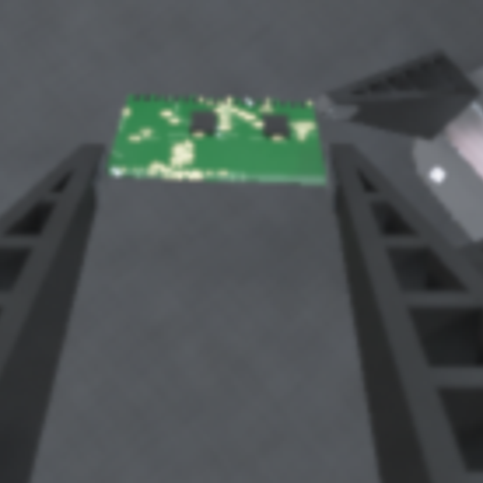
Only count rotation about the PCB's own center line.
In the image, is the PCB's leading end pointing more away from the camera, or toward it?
away

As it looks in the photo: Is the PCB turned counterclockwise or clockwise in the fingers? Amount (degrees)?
3 degrees clockwise

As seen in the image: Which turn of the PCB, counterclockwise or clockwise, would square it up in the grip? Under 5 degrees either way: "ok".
ok
